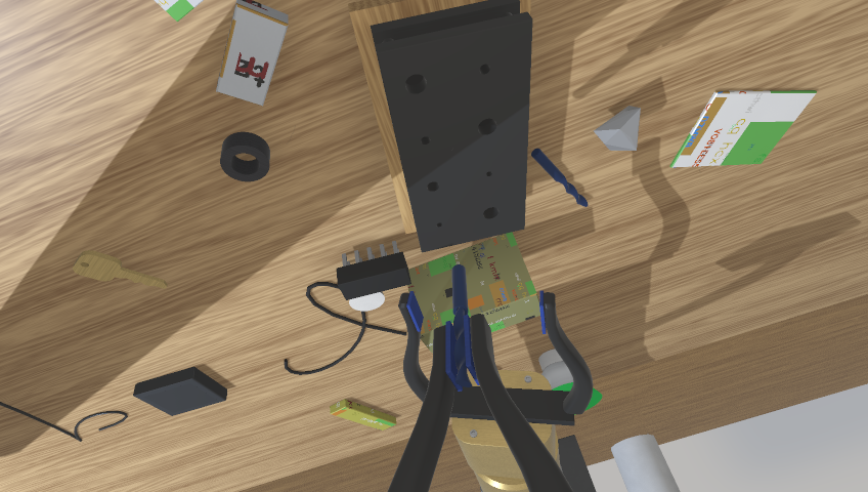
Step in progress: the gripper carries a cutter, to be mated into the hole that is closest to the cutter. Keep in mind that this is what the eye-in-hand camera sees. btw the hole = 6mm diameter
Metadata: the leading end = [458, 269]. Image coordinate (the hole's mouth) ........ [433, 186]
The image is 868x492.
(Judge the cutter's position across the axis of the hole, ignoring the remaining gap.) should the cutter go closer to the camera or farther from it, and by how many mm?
closer to the camera, 4.2 mm
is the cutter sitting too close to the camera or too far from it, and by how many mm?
too far from the camera, 4.2 mm
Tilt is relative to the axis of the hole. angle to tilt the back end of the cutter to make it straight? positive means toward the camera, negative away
-20°
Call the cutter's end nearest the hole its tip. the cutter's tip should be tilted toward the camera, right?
yes
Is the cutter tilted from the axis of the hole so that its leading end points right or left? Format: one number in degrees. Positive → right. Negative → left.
8
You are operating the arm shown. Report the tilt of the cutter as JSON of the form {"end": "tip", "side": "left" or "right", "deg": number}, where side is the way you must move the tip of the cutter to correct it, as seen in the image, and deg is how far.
{"end": "tip", "side": "left", "deg": 8}
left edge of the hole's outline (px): [427, 188]
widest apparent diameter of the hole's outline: 13 px
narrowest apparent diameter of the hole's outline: 9 px
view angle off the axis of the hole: 44 deg
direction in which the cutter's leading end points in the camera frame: [0.02, -0.53, 0.85]
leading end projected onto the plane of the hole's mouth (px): [436, 192]
